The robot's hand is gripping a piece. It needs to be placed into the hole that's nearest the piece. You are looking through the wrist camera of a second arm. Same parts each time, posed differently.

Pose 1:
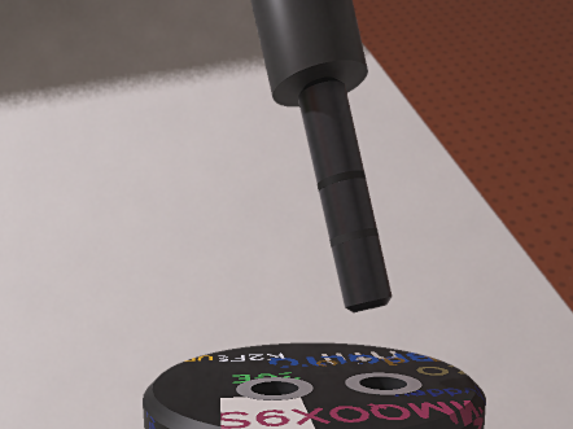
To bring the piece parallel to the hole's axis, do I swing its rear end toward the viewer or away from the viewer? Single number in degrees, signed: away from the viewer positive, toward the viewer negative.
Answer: -10
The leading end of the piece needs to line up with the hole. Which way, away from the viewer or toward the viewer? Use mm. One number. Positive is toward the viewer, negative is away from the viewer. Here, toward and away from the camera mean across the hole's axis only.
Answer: -2.5
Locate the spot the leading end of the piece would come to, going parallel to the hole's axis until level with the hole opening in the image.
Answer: (368, 388)
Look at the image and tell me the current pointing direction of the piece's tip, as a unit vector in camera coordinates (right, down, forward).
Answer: [0.22, 0.98, 0.02]

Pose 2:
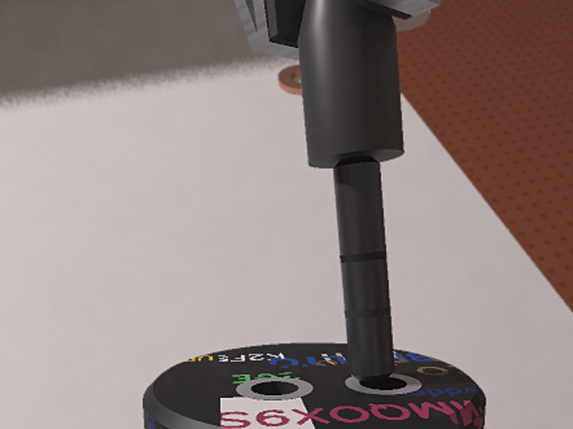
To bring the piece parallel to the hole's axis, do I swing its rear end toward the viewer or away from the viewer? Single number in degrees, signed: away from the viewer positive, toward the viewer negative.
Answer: -4
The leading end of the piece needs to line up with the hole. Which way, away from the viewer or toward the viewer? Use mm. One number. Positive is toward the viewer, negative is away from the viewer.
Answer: 1.1
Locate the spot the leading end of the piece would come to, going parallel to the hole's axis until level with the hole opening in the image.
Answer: (372, 380)
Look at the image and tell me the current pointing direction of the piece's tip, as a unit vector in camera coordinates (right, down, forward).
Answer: [0.10, 0.99, 0.14]

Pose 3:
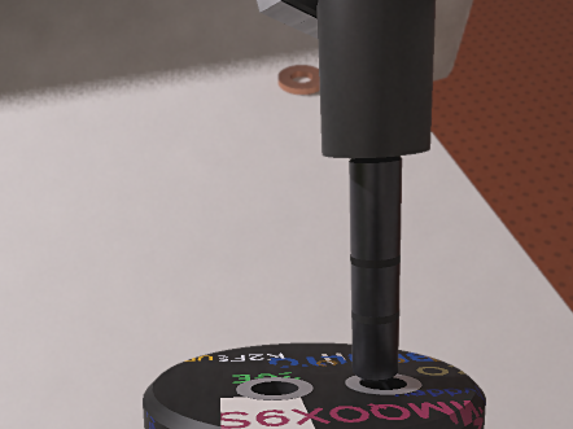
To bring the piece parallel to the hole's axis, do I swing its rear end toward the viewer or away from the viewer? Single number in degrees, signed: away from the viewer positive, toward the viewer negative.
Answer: 11
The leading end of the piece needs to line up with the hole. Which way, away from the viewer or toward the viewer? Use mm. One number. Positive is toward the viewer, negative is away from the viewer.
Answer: 0.4
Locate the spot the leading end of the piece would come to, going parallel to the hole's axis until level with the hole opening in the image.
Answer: (375, 382)
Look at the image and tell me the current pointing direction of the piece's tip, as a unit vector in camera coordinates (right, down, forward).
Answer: [0.07, 0.92, 0.40]

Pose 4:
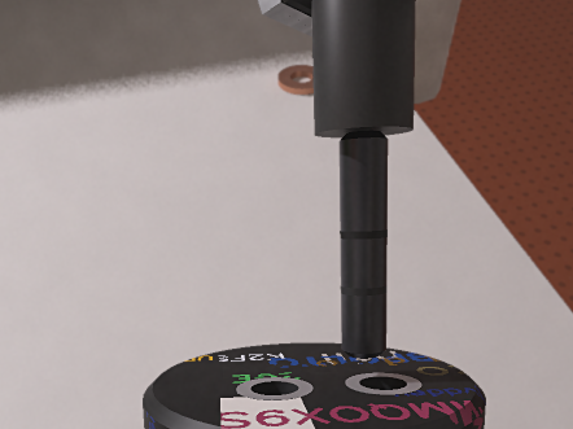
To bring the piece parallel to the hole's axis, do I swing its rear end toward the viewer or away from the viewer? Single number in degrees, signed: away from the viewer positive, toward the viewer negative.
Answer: 1
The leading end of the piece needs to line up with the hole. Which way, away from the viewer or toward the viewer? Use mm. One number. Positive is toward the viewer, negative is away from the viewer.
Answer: 2.4
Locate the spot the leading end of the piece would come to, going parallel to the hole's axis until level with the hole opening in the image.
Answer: (363, 377)
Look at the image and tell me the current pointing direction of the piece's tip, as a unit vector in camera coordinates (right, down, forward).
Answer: [0.04, 0.97, 0.24]

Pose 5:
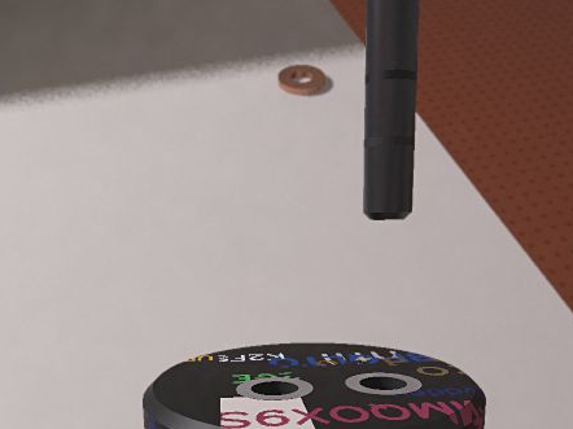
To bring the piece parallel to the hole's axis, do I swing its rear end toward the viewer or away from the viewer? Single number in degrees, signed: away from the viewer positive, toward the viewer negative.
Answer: 0
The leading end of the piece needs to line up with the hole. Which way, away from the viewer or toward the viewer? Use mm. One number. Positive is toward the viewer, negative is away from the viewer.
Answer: 0.0
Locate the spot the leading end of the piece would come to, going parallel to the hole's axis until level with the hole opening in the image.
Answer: (383, 383)
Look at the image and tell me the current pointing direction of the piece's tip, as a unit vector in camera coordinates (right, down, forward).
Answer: [0.02, 0.97, 0.22]
